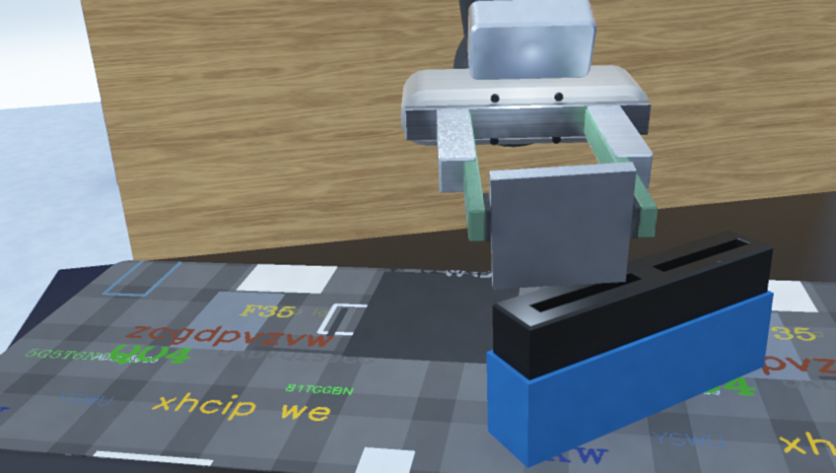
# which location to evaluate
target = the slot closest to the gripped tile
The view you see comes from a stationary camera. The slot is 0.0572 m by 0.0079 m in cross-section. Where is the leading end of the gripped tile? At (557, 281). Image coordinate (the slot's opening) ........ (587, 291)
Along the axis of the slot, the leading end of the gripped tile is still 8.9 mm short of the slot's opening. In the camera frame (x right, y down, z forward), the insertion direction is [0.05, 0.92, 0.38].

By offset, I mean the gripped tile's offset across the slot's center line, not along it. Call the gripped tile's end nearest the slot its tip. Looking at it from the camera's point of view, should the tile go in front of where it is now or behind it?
behind

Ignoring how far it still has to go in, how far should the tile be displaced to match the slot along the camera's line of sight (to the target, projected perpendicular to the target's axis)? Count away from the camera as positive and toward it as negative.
+9.1 mm

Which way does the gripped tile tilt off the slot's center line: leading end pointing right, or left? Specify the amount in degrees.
1° left

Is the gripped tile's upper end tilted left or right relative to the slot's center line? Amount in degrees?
1° right

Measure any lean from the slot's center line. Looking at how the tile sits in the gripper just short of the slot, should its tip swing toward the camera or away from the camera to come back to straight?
Its tip should swing 13° toward the camera.

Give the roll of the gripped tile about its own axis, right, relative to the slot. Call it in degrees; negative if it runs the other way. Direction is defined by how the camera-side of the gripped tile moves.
-29

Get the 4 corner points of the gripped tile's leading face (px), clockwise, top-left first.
(491, 280), (622, 272), (625, 281), (493, 289)

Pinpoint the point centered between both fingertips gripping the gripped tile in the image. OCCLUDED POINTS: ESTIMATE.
(562, 224)

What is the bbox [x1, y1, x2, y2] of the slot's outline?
[529, 272, 642, 312]

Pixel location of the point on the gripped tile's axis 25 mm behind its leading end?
(559, 233)

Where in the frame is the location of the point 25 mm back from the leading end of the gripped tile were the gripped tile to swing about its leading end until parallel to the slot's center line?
(559, 226)

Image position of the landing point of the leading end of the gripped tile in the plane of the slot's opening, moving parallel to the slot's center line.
(557, 299)

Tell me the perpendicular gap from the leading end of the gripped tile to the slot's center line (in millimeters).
15.6
